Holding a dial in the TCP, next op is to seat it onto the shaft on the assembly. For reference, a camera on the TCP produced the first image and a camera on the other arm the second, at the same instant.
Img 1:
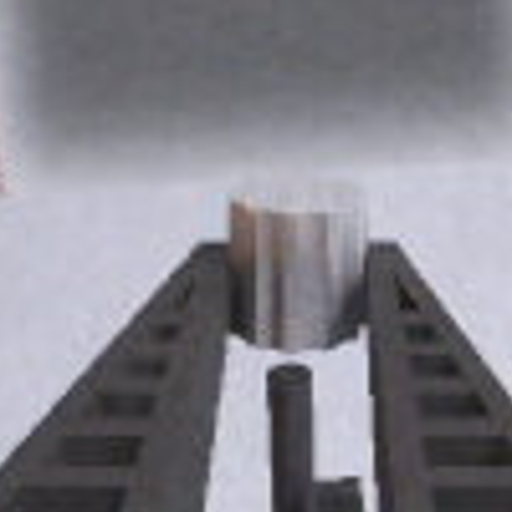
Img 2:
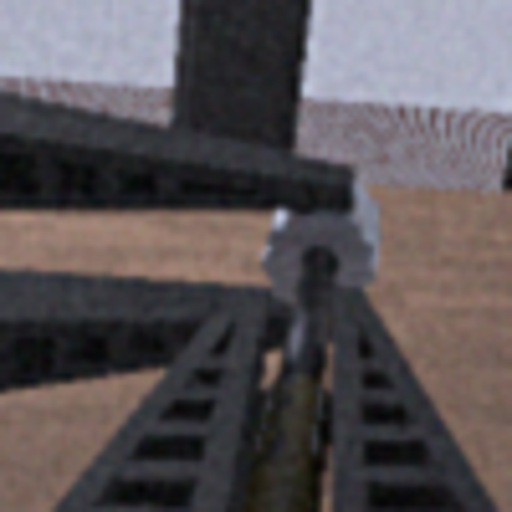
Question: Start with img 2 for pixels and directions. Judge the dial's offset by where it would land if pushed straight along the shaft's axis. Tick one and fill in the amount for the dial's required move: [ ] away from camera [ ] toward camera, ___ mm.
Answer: Away from camera, 1 mm
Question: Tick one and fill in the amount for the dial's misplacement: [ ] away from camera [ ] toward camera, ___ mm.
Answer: Toward camera, 1 mm
